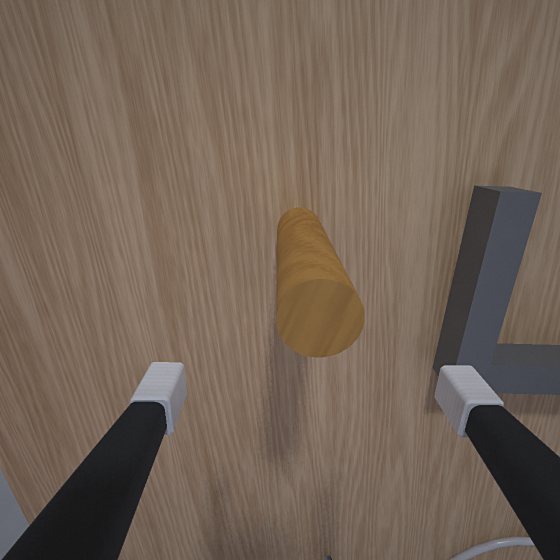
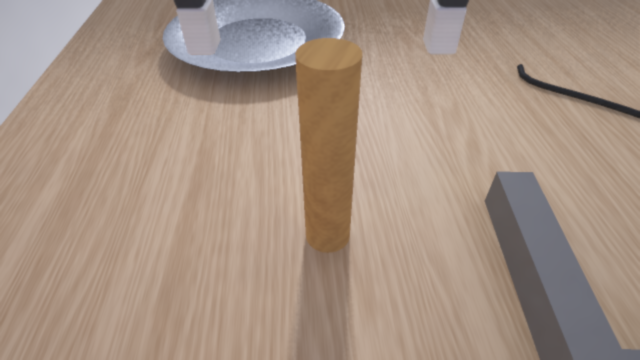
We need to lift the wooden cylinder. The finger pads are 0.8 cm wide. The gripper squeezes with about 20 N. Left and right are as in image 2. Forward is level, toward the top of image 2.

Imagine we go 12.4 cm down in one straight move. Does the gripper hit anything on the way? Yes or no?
Yes
